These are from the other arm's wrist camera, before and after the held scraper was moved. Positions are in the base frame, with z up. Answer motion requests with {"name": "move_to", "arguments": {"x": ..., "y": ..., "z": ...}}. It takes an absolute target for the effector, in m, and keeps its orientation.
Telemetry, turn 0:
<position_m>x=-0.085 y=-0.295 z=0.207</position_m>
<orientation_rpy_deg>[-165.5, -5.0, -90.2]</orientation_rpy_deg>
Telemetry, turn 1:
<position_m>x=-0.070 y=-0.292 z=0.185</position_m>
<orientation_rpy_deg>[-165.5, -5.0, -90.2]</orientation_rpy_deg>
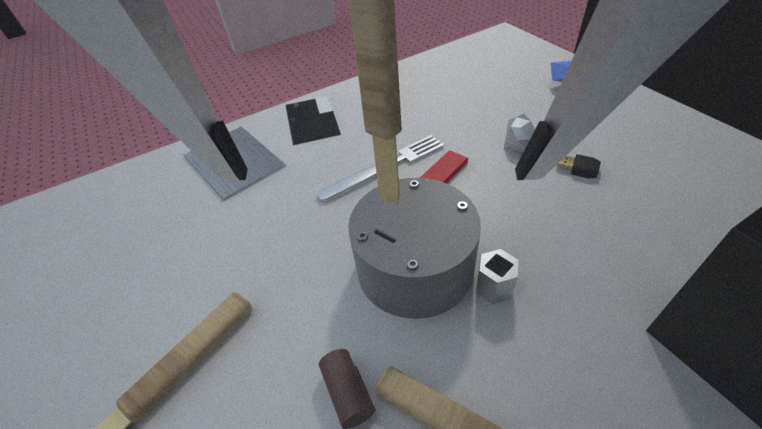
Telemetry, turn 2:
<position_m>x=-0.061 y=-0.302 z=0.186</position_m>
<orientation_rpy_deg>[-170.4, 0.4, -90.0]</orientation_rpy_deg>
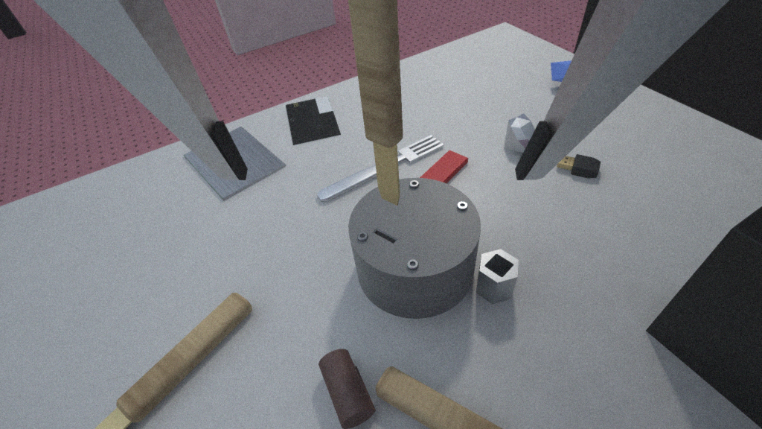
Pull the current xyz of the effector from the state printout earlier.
x=-0.061 y=-0.302 z=0.186

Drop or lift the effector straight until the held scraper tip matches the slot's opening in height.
{"name": "move_to", "arguments": {"x": -0.061, "y": -0.302, "z": 0.156}}
